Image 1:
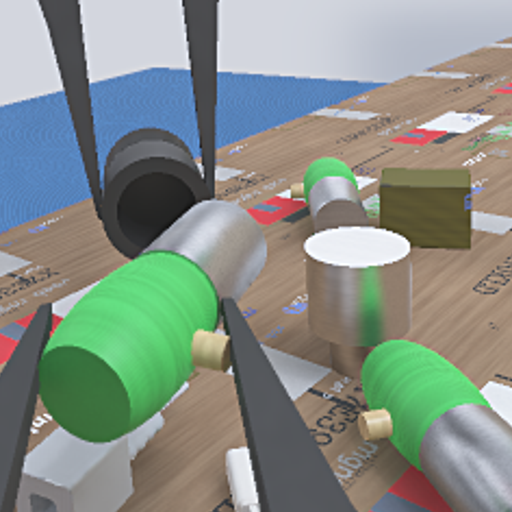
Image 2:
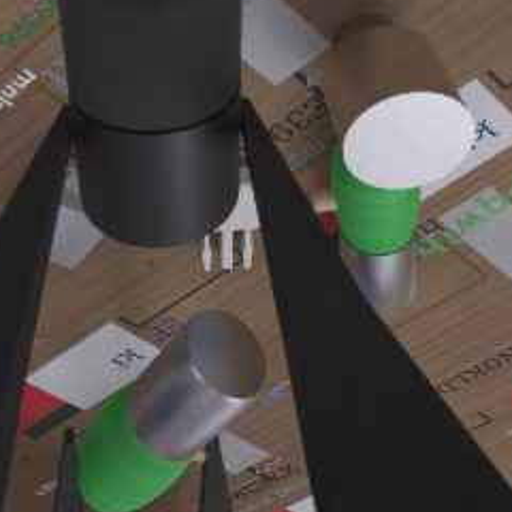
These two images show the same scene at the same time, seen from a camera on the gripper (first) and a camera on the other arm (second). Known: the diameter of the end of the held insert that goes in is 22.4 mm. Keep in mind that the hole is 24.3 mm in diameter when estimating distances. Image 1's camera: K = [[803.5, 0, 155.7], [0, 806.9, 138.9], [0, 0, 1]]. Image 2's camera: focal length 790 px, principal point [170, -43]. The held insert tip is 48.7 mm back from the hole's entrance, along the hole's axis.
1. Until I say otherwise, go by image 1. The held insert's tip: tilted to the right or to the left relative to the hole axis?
Right
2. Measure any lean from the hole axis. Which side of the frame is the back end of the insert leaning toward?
Left
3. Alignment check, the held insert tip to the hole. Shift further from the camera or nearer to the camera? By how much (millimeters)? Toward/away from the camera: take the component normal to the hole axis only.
Further, 2 mm
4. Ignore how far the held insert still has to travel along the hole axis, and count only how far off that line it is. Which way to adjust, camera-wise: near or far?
Far.
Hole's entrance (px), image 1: [157, 212]
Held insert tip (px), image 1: [223, 242]
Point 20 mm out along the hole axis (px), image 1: [160, 231]
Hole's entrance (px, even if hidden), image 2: [159, 185]
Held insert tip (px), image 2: [227, 352]
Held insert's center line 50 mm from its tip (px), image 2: [131, 449]
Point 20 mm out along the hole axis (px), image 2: [163, 253]
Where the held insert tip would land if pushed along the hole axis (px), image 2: [227, 197]
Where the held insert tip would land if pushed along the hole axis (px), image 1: [202, 192]
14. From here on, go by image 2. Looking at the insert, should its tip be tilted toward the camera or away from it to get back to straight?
away
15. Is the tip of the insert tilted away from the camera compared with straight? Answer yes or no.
no
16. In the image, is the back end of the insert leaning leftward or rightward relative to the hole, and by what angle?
Leftward, 30°
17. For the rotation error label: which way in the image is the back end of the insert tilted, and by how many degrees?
Left, 30°
